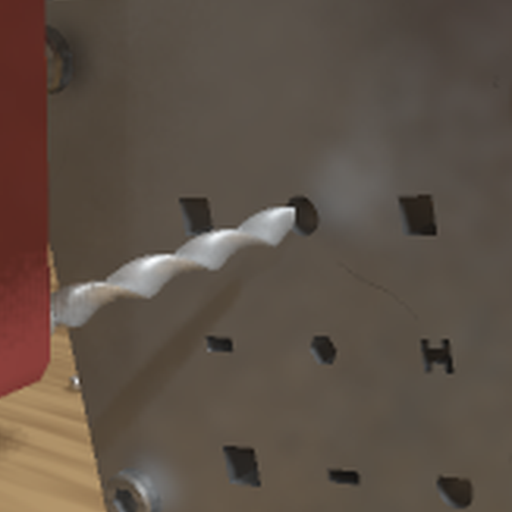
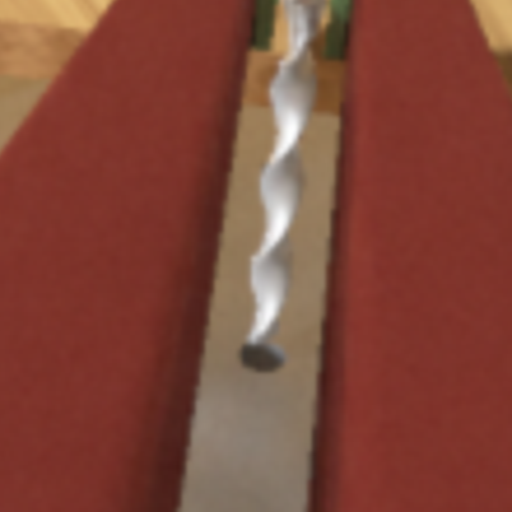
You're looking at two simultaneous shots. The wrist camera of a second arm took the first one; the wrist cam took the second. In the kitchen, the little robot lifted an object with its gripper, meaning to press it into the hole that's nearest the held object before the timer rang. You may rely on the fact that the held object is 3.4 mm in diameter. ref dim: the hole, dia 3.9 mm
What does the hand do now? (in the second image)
It's lined up and straight, so slide it straight in.

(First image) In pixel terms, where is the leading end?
(286, 221)

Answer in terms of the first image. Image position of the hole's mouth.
(301, 216)

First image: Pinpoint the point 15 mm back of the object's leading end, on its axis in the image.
(179, 264)

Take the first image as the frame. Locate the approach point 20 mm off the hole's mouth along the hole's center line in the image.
(158, 273)

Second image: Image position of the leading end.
(264, 333)

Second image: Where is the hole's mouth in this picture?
(262, 356)

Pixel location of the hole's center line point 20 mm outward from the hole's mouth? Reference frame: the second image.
(286, 151)

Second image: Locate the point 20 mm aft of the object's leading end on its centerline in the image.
(289, 125)

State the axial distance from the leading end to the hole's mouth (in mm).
2.4 mm

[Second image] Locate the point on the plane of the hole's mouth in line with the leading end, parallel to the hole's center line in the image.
(261, 356)

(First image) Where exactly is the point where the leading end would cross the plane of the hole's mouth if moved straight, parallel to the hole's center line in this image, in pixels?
(302, 215)

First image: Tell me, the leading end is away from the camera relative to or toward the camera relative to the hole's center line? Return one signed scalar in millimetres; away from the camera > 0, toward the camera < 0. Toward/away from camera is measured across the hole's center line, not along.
-0.1
